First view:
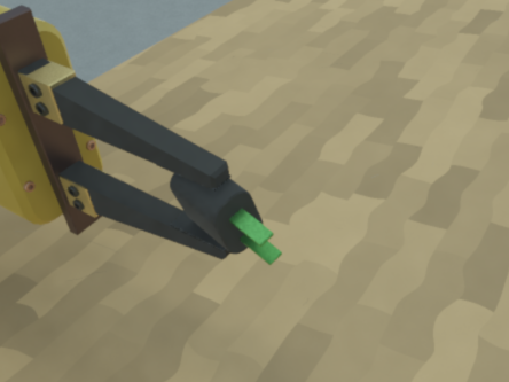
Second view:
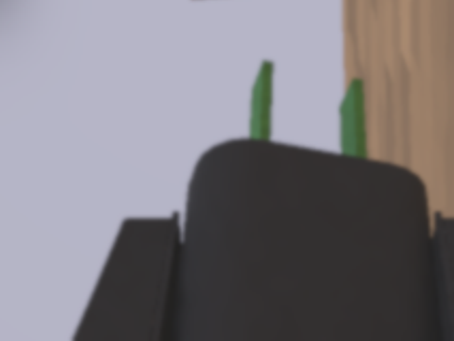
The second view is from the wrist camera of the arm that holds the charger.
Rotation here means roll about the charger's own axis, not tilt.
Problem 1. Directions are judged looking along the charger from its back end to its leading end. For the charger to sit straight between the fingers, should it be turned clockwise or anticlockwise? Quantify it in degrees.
anticlockwise, 16.1°
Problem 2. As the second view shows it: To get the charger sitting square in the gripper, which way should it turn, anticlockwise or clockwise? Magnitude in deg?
anticlockwise, 16.1°
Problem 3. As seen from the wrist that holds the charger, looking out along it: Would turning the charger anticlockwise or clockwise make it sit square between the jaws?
anticlockwise
